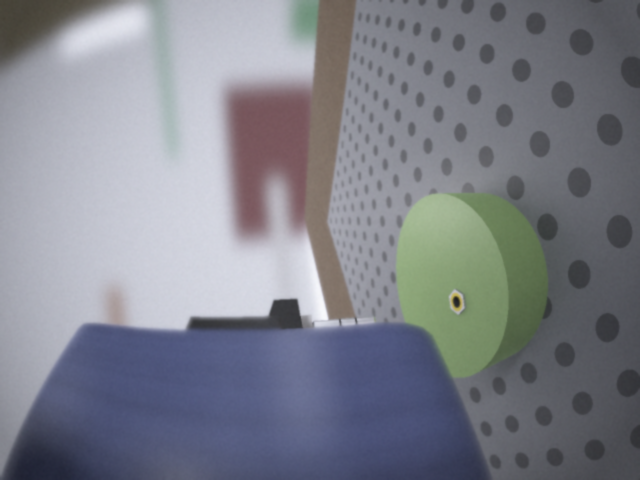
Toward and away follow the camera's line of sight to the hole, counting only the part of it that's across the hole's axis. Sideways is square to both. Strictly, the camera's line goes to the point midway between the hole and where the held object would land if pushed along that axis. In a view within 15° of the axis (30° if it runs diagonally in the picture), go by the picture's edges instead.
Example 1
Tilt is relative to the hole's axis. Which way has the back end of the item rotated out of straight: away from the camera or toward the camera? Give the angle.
Away from the camera, 7°
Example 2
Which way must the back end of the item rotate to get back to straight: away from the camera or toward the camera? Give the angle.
Toward the camera, 7°
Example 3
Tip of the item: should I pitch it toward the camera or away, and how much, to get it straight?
Away, 7°
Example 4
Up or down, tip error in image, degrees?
Down 5°
